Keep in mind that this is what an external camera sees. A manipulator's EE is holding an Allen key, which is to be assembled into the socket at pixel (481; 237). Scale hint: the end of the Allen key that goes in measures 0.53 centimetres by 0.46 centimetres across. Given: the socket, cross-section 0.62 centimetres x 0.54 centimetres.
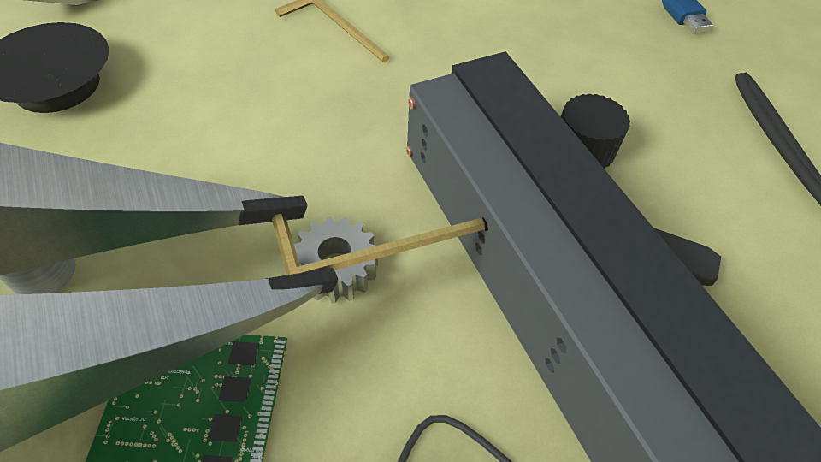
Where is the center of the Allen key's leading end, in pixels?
[482, 223]
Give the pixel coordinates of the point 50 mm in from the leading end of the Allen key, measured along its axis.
[357, 257]
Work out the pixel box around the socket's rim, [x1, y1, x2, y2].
[478, 230, 485, 243]
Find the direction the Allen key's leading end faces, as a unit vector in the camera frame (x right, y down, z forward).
[0.94, -0.25, 0.23]
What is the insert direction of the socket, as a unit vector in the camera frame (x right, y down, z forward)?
[0.91, -0.31, 0.26]
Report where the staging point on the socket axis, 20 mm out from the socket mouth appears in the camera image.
[435, 253]
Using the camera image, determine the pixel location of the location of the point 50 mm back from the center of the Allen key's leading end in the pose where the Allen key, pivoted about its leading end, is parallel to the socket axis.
[360, 266]
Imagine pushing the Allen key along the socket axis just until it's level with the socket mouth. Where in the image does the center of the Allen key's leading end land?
[483, 223]
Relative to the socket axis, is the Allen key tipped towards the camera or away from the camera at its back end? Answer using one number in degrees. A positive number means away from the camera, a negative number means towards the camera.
2.1
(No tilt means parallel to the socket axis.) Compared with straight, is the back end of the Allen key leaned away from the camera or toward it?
Away from the camera
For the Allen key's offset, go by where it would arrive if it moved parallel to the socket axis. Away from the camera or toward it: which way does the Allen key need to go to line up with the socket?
away
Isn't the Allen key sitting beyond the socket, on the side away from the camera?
No
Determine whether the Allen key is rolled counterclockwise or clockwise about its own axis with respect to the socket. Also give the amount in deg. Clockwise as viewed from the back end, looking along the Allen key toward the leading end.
Hard to tell from this view: somewhere between 11.0 degrees clockwise and 23.0 degrees counterclockwise. I'd look again from closer, or from another side.
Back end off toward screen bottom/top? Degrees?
Toward screen top, 3.9°
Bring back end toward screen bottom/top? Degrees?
Toward screen bottom, 3.9°
